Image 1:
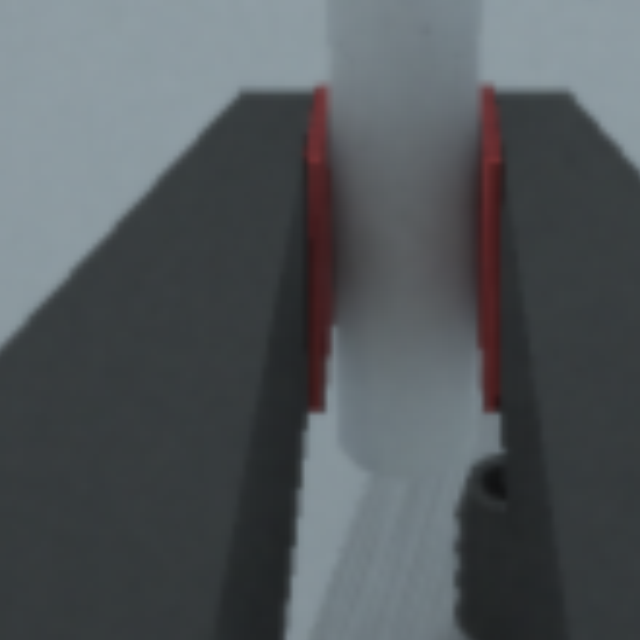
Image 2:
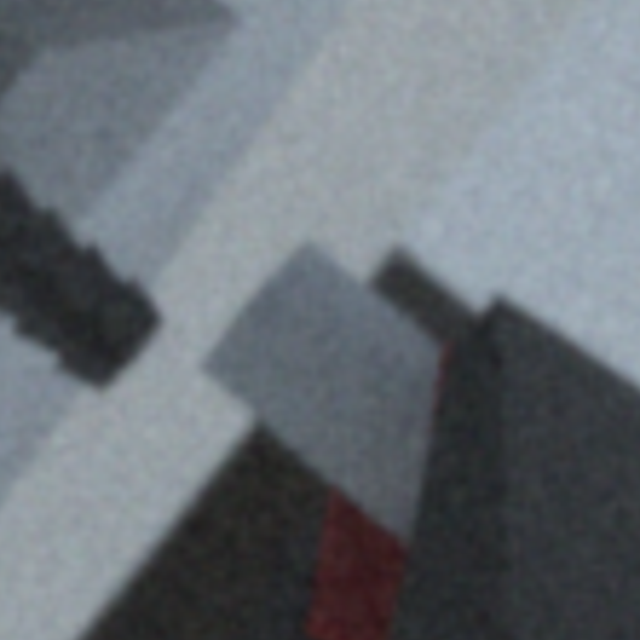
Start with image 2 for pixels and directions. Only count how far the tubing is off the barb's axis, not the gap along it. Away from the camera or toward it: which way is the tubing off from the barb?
toward
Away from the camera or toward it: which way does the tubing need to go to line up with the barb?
away
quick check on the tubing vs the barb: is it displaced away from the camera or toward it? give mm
toward the camera, 2 mm
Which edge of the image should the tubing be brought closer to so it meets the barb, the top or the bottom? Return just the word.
bottom
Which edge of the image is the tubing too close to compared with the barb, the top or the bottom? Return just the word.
top
